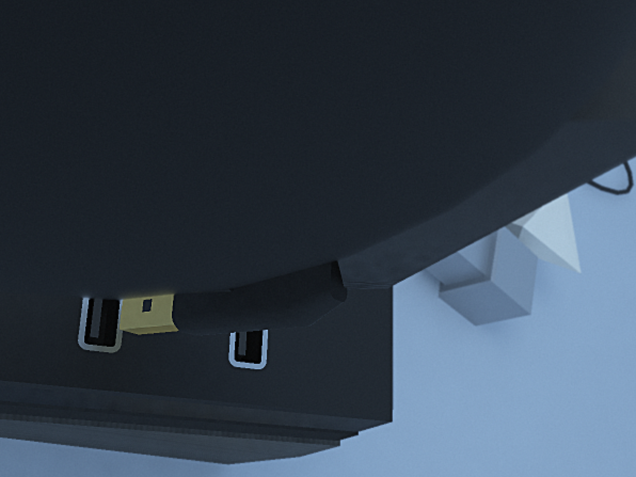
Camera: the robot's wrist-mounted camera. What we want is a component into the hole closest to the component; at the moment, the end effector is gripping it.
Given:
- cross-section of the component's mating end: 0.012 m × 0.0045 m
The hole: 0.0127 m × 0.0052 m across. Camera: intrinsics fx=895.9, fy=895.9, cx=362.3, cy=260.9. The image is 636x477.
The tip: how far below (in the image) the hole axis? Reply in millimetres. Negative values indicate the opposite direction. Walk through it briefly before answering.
Tip at (132, 295), hole at (103, 309)
Gap along the axis ≈ 13.5 mm
Pushed straight in, it lands at (115, 315)
Its miss has a component of 4.5 px down in the image
Scale that way ≈ 5.65 px/mm
Offset = 4.5 / 5.65 = 0.8 mm
=> +0.8

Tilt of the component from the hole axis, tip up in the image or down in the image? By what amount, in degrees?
up, 4°

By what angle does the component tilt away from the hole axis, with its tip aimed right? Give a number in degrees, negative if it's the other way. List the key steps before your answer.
Tip at (132, 295)
30 mm back along its center line: (285, 276)
If it were straight, that would be at (183, 236)
The difference has a component of 115.3 px right
At about 7.1 px/mm, that's 115.3 / 7.1 = 16.2 mm
Its tail end leans asin(16.2 / 30) = 33° that way, so its tip points left
=> -33

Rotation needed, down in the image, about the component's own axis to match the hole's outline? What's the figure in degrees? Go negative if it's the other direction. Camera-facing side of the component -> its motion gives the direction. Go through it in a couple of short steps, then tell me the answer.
Across its tip, its midline runs from (128, 332) to (136, 259)
Matched to the hole, that would run from (127, 332) to (137, 259)
So it's rolled about 1° down in the image
=> -1

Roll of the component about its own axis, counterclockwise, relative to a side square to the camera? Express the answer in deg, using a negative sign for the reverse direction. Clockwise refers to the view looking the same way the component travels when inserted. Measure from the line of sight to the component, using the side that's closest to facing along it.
-18

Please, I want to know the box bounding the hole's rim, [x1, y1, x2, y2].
[83, 272, 122, 347]

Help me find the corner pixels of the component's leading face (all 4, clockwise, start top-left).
(126, 255), (146, 262), (138, 334), (117, 329)

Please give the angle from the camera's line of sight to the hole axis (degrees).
18°

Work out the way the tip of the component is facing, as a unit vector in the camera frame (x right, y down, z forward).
[-0.85, 0.11, 0.51]
